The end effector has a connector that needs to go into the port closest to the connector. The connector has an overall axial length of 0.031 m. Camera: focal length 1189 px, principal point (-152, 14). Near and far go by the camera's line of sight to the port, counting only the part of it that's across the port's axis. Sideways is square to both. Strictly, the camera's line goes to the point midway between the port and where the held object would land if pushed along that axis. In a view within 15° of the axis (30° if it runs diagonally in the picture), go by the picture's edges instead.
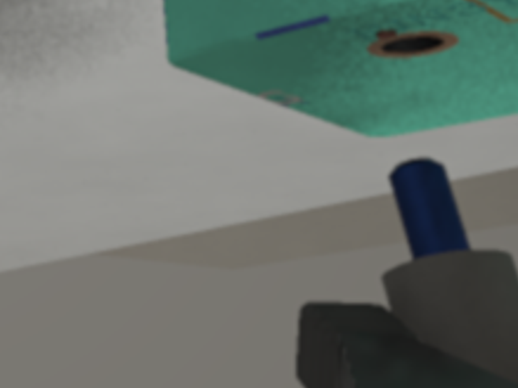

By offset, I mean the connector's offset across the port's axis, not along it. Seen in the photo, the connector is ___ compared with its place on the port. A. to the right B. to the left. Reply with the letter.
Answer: B
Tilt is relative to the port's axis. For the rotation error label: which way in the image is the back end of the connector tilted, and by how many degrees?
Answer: Right, 8°
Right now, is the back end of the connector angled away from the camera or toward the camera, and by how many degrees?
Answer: Toward the camera, 6 degrees
